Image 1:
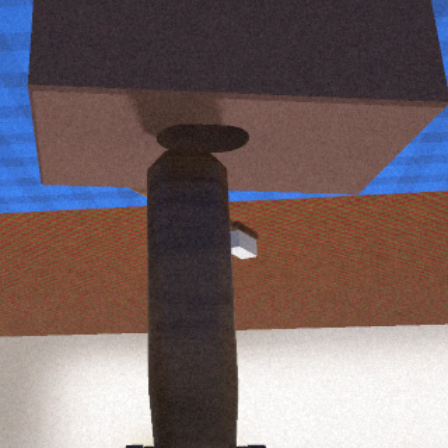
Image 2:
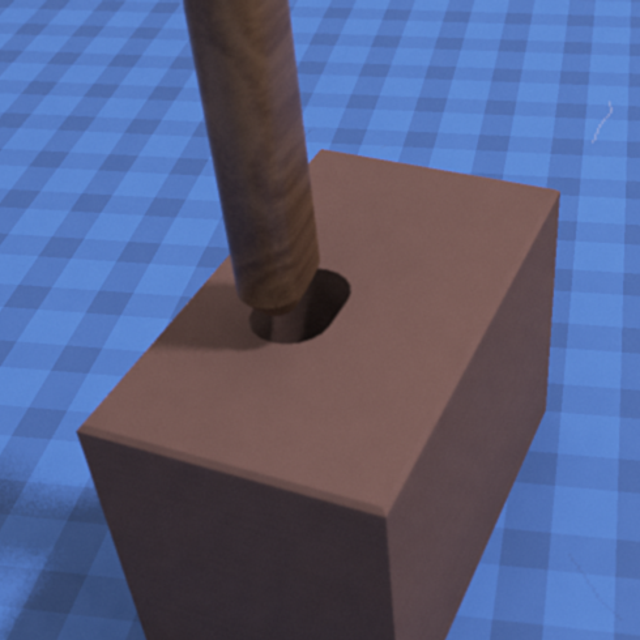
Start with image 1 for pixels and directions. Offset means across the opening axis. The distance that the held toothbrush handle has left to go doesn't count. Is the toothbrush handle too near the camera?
Yes

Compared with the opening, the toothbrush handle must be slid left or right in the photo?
Right

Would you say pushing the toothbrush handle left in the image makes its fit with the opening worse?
Yes

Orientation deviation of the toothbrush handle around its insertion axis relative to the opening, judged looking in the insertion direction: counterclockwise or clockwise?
counterclockwise

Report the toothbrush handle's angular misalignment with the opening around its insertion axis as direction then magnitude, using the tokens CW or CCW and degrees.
CCW 4

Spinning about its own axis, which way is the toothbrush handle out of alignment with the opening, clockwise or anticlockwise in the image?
It's out anticlockwise.
